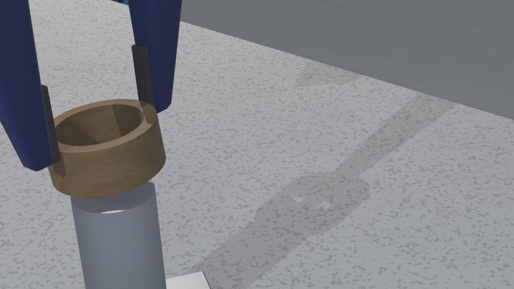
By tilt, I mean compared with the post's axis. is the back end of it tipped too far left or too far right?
left

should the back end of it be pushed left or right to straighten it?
right
